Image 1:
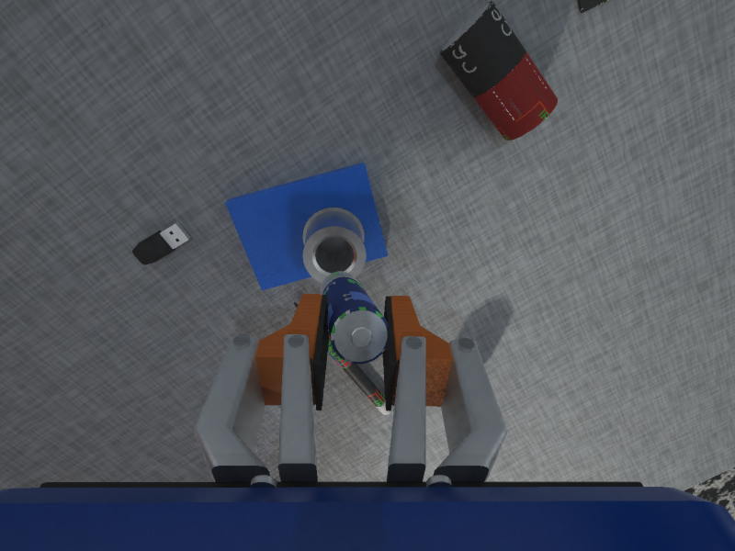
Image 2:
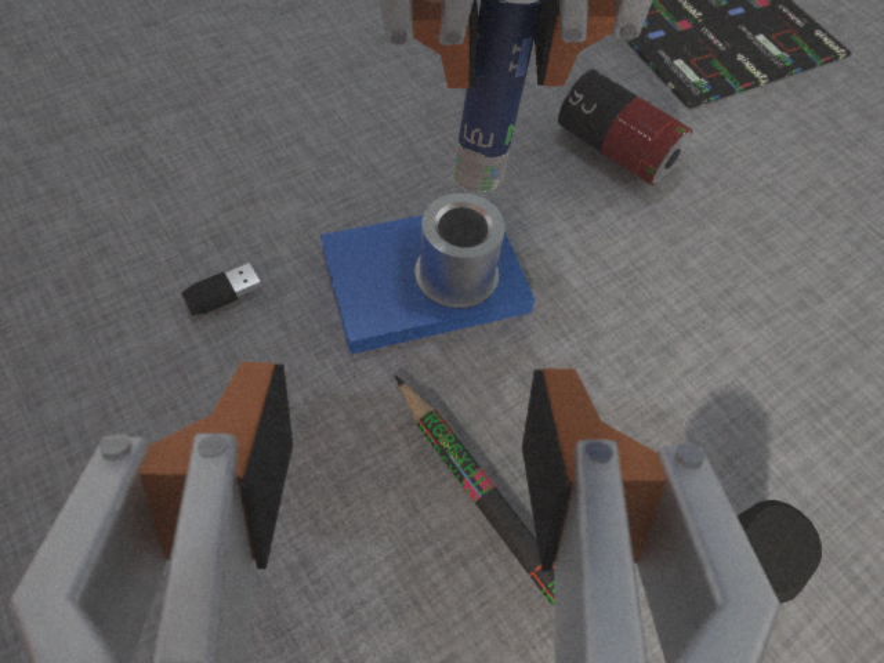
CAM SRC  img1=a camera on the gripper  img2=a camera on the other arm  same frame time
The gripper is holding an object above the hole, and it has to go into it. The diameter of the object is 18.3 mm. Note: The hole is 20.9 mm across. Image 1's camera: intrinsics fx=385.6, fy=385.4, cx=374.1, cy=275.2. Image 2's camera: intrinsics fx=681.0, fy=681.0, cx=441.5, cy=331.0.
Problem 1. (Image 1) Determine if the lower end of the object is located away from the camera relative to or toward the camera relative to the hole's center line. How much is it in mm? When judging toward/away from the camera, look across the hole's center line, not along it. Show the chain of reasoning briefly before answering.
Image 1: tip at [340, 290], hole at [334, 256]
Image 2: tip at [477, 178], hole at [463, 224]
Let g be the gap along the axis, d the offset away from image 1's camera, and s the offset to the right in image 1
s ≈ 1.9 mm
In image 1 it looks 15.8 mm out along the axis: 0.35 g + 0.94 d - 0.01 s = 15.8
In image 2 it looks 17.2 mm out along the axis: 0.64 g - 0.75 d + 0.14 s = 17.2
Solving: g = 32.2 mm, d = 4.9 mm
Final answer: away, 4.9 mm
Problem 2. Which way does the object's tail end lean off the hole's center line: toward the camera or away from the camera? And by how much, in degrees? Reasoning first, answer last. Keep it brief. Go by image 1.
If it were straight, the object would be seen about 26° from end-on
It's seen about 14° from end-on
Its tail end leans 26 - 14 = 12° toward the camera, so its tip points away from the camera
Final answer: toward, 12°
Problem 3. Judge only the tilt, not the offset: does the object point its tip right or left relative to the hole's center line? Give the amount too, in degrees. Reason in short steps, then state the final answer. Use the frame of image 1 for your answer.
Tip at [340, 290]
50 mm back along its center line: [354, 321]
If it were straight, that would be at [344, 351]
The difference has a component of 11.6 px right
At about 2.89 px/mm, that's 11.6 / 2.89 = 4.0 mm
Its tail end leans asin(4.0 / 50) = 5° that way, so its tip points left
Final answer: left, 5°
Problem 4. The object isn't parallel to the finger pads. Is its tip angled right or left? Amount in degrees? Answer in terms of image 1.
left, 8°
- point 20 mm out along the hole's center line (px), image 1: [335, 271]
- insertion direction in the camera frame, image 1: [-0.11, -0.40, 0.91]
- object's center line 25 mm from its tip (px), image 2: [489, 115]
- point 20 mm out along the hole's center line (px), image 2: [468, 190]
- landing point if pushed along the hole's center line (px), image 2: [469, 233]
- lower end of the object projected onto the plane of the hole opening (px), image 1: [338, 264]
